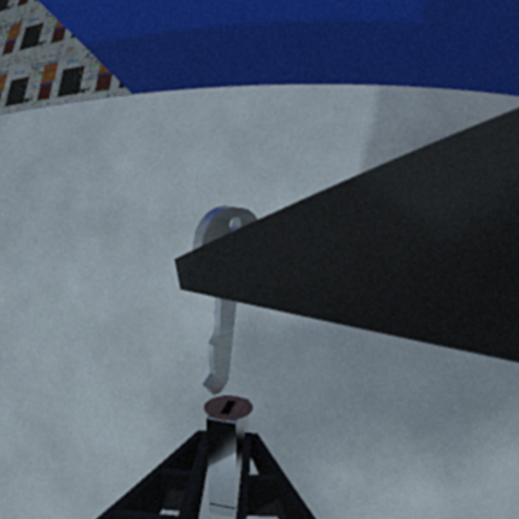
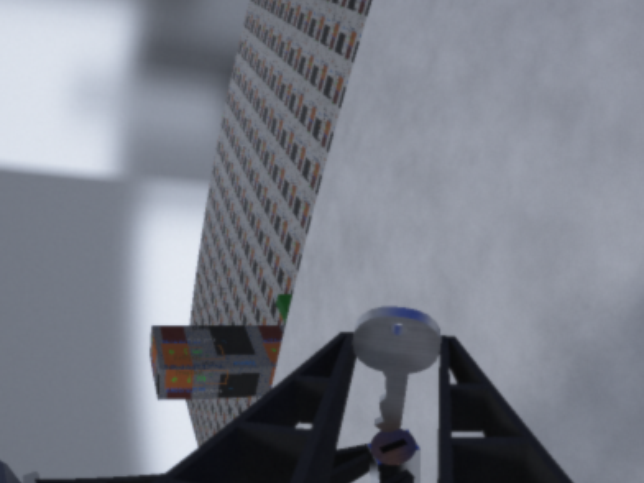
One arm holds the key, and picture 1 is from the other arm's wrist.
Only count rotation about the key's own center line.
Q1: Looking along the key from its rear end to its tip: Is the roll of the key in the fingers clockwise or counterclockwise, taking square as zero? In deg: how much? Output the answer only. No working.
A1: 0°
